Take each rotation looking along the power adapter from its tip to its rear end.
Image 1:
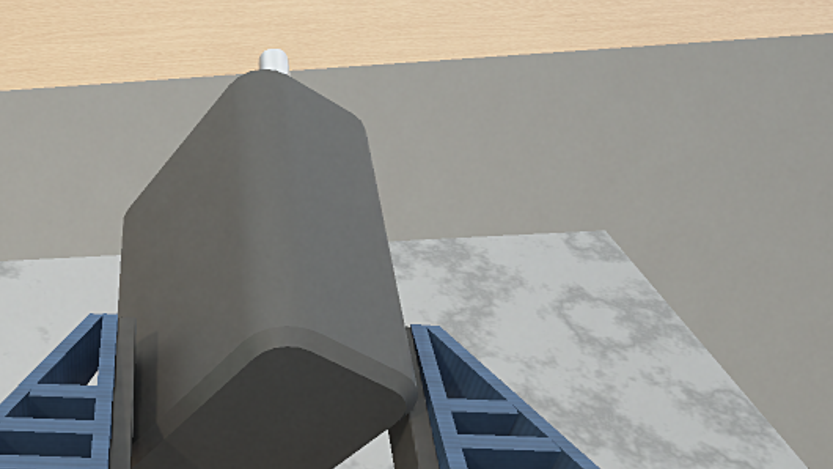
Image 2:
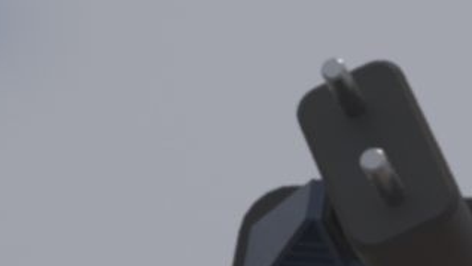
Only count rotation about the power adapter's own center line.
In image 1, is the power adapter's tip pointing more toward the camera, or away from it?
Away
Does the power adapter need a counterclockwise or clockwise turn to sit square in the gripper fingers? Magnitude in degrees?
Clockwise, 31°
